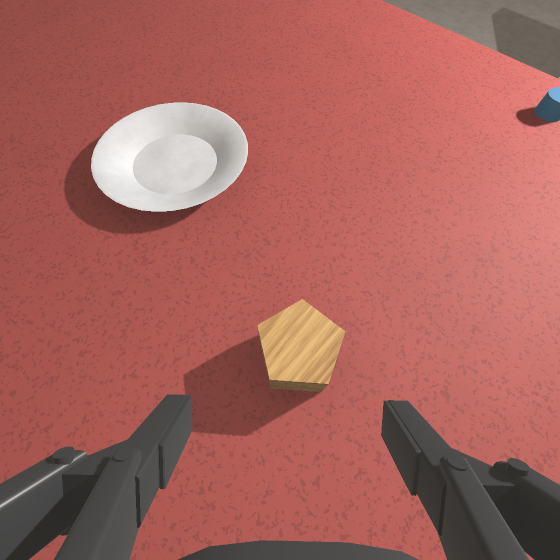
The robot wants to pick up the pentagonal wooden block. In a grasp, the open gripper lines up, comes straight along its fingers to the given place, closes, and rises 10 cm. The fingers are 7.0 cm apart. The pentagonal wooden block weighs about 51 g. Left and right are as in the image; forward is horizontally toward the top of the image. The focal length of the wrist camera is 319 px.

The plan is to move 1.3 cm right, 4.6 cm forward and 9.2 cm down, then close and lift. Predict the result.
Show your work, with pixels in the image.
Open fingertips: (249, 352) and (350, 355)
Their height above the table: 2.6 cm
Way in: clear.
The fingers overlap it by 1.6 cm from their tips.
Width at the pads: 5.3 cm
Once gripped, the pads press on it about 20° from head-on.
Weight: about 51 g
Center of mass: (298, 349)
The pads can hold that.
Answer: It's held firmly, and lifts cleanly.
